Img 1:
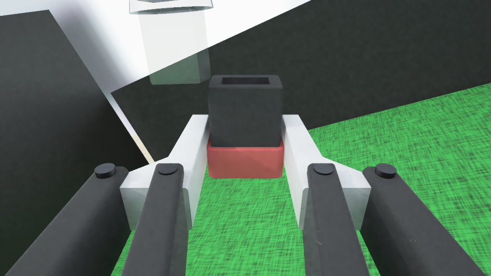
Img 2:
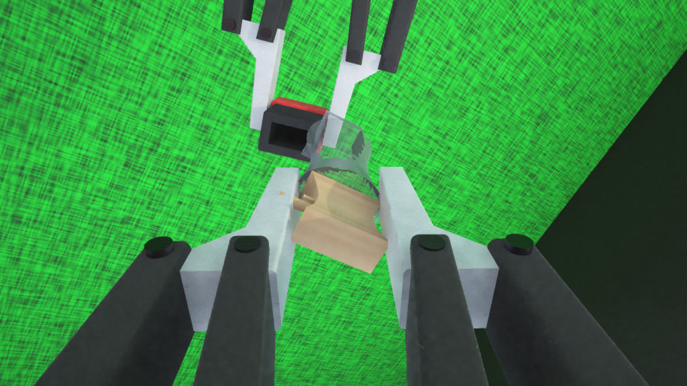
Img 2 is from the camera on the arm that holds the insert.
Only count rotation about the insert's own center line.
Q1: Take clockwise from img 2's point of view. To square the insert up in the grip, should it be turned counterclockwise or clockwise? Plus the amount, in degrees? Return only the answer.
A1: counterclockwise, 27°
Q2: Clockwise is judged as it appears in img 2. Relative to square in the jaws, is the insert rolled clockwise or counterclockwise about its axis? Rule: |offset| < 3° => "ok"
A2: clockwise
